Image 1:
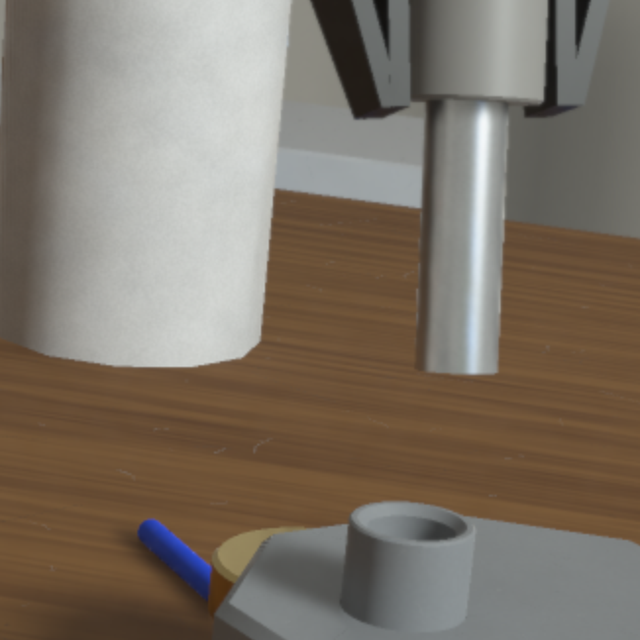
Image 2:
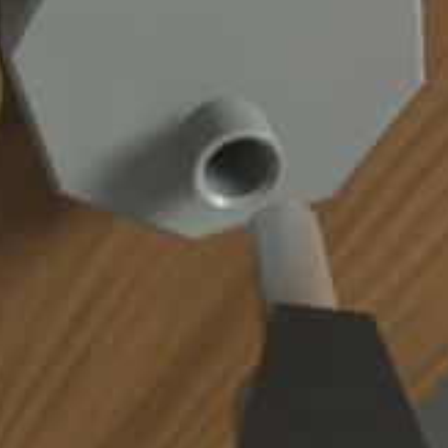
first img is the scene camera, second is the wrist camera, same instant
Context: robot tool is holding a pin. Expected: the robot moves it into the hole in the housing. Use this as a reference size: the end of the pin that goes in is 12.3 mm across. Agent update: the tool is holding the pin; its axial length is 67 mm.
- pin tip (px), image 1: (456, 370)
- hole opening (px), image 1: (412, 521)
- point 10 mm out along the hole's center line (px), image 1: (419, 458)
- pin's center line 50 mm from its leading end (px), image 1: (469, 28)
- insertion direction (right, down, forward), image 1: [-0.10, 0.96, 0.27]
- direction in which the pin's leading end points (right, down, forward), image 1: [-0.04, 1.00, 0.07]
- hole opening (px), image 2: (239, 173)
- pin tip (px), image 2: (283, 229)
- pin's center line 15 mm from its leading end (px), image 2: (292, 286)
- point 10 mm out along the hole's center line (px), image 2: (252, 202)
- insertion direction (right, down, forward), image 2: [-0.36, -0.69, 0.63]
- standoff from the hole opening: 23.9 mm
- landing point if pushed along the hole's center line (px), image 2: (246, 156)
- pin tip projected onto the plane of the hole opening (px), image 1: (438, 523)
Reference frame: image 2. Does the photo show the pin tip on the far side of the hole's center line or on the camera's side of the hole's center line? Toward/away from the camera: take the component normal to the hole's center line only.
camera's side
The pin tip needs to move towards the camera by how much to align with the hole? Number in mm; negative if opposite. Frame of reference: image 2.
-2.8
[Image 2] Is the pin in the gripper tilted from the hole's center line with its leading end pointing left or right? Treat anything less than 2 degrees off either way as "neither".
right
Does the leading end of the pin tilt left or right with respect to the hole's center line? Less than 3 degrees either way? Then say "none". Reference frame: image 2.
right
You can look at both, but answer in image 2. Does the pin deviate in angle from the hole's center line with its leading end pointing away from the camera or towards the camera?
away
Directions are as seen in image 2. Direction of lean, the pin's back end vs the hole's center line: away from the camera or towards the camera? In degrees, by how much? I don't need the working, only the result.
towards, 6 degrees
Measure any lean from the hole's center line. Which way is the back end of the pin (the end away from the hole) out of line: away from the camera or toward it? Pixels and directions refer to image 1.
Away from the camera
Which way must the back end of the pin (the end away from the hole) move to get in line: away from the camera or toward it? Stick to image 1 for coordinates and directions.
Toward it
